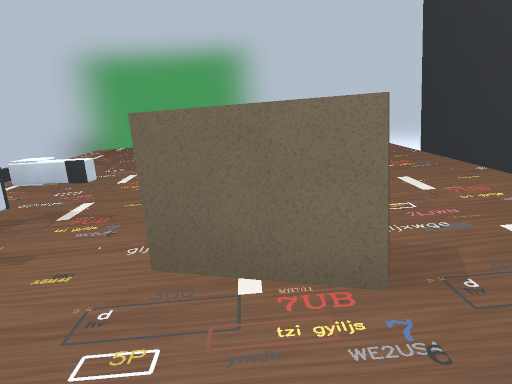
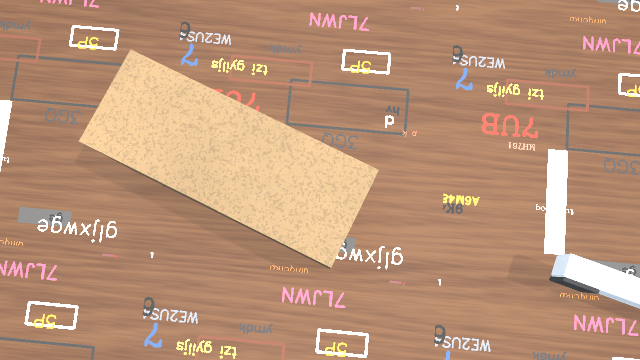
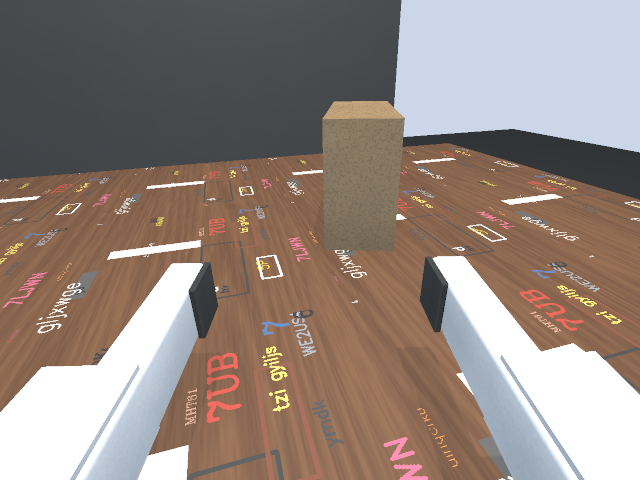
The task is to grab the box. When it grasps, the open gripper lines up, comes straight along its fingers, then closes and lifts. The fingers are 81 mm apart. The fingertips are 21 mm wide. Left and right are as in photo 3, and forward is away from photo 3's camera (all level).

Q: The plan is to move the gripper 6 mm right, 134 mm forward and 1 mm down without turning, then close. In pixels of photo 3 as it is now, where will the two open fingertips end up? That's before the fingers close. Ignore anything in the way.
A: (272, 184) and (381, 181)

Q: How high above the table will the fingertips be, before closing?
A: 46 mm

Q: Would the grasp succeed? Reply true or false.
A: false

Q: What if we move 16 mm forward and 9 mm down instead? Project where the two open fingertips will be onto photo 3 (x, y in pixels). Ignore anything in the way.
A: (227, 281) and (410, 276)

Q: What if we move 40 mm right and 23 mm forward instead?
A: (318, 254) and (498, 249)
